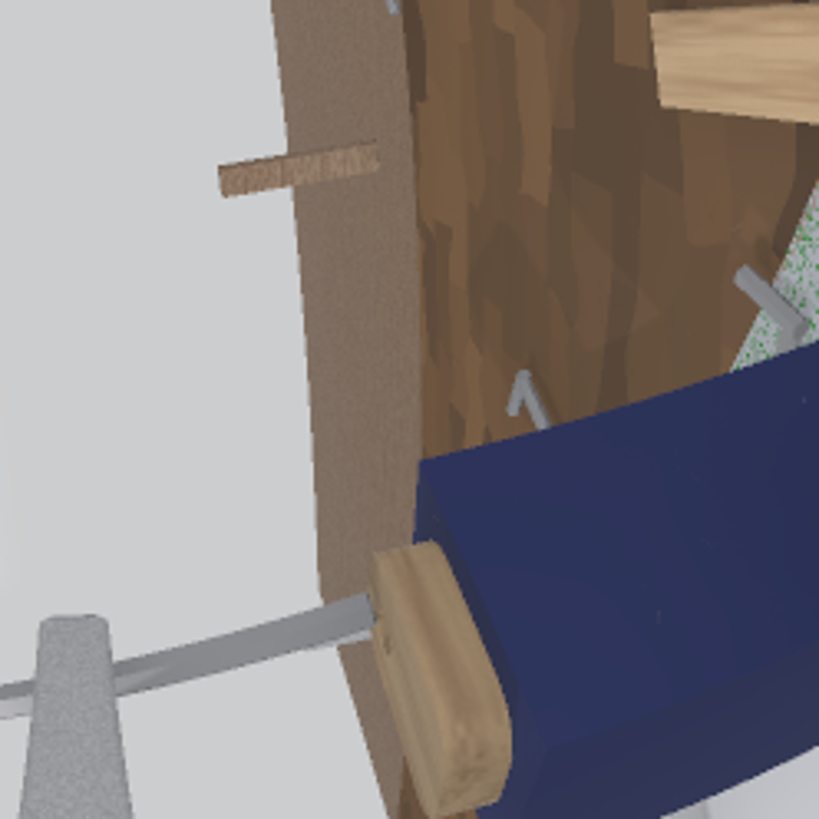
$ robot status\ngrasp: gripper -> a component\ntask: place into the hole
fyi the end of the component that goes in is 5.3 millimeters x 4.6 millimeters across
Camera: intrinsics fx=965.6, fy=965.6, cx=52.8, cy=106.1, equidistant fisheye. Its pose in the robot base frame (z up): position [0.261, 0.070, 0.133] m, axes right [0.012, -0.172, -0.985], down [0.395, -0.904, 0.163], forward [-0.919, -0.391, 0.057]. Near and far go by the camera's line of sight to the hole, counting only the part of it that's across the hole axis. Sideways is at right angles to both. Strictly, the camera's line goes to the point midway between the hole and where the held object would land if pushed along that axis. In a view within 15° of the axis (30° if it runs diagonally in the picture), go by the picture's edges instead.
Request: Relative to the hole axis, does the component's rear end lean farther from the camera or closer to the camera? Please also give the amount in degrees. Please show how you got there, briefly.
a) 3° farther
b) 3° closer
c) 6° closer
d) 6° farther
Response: If it were straight, the component would be seen about 80° from end-on
It's seen about 86° from end-on
Its rear end leans 86 - 80 = 6° farther from the camera, so its tip points closer to the camera
=> d
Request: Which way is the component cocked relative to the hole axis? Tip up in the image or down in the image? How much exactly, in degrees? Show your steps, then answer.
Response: Tip at (372, 608)
30 mm back along its center line: (146, 672)
If it were straight, that would be at (139, 650)
The difference has a component of 22.9 px down in the image
At about 7.43 px/mm, that's 22.9 / 7.43 = 3.1 mm
Its rear end leans asin(3.1 / 30) = 6° that way, so its tip points up in the image
=> 6° up
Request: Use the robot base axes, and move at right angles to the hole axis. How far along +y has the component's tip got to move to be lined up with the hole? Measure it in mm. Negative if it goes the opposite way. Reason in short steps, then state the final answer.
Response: Move down in the image ≈ 3.6 mm, along [0.83, -0.55, 0.00]
Move farther from the camera ≈ -2.9 mm, along [-0.55, -0.83, 0.00]
y: 3.6 × -0.55 + -2.9 × -0.83 = 0.4 mm
=> 0.4
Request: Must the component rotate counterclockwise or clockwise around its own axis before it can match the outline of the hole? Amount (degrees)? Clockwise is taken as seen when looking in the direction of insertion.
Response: Unclear from this view: somewhere between 15° clockwise and 25° counterclockwise. I'd look again from closer, or from another side.
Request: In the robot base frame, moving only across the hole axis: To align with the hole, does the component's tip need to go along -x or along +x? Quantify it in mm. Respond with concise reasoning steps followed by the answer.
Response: Move down in the image ≈ 3.6 mm, along [0.83, -0.55, 0.00]
Move farther from the camera ≈ -2.9 mm, along [-0.55, -0.83, 0.00]
x: 3.6 × 0.83 + -2.9 × -0.55 = 4.6 mm
=> 4.6 mm +x
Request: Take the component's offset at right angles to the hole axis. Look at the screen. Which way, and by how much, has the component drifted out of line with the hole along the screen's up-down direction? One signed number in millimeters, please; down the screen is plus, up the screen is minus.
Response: -3.6 mm
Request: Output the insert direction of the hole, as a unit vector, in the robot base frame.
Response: [0.00, 0.00, -1.00]
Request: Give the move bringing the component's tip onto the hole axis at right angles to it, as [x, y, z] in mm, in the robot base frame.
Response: [4.6, 0.4, 0.0]
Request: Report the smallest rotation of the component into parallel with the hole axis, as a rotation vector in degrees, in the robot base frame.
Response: [-9, -1, 0]
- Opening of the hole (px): (384, 634)
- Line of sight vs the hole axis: 79°
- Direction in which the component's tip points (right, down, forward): [0.95, -0.31, -0.09]
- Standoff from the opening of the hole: 0.5 mm
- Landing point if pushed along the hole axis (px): (375, 608)
